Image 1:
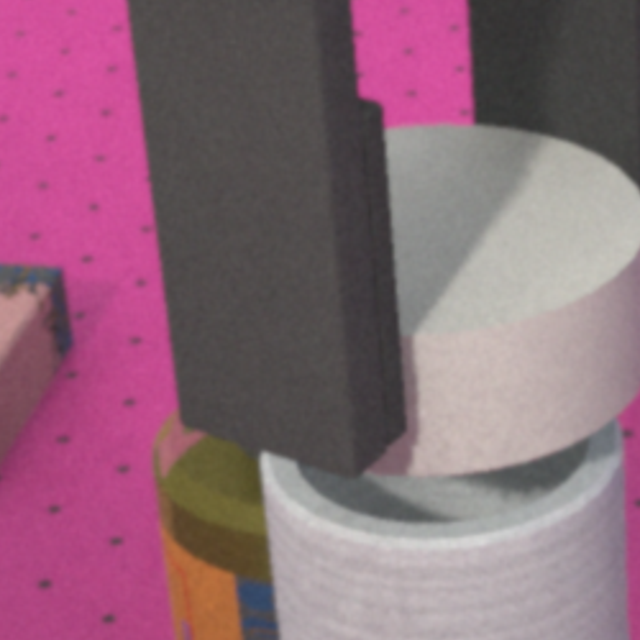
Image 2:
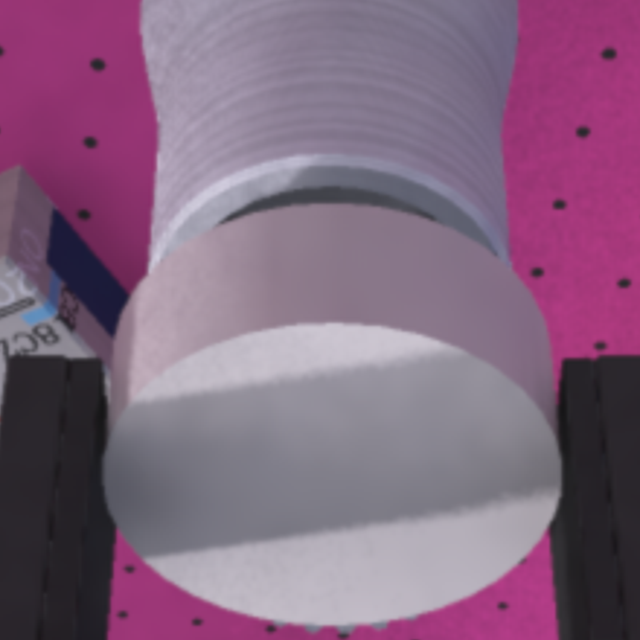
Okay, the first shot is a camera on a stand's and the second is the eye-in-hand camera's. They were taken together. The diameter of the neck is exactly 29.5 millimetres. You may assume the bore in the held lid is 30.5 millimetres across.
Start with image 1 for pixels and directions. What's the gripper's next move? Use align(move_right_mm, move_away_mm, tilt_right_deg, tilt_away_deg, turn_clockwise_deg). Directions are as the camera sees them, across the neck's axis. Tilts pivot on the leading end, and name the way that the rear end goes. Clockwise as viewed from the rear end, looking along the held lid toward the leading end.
align(0.0, -0.2, 0, 0, 0)
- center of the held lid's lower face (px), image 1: [437, 361]
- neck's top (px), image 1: [442, 439]
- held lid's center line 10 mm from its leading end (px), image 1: [429, 251]
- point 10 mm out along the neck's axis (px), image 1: [435, 334]
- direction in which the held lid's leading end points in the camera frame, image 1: [0.02, 0.83, 0.55]
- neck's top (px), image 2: [330, 301]
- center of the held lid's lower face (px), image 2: [332, 366]
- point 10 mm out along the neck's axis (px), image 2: [330, 391]
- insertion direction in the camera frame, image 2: [-0.02, -0.78, 0.63]
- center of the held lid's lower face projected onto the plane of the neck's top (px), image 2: [332, 300]
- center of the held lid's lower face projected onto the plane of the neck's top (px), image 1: [442, 438]
